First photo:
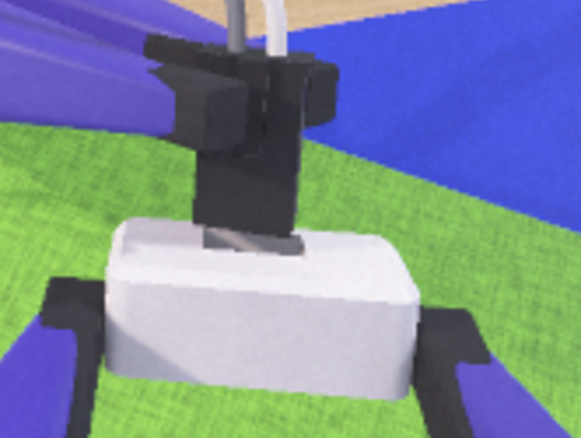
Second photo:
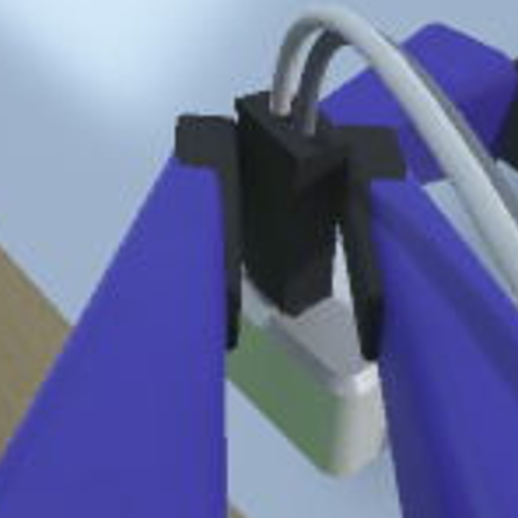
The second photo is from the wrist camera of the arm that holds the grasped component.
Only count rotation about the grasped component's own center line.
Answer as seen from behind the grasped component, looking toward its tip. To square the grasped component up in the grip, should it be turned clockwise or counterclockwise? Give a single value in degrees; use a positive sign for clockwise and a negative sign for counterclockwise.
30.5

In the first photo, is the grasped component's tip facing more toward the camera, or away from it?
Away
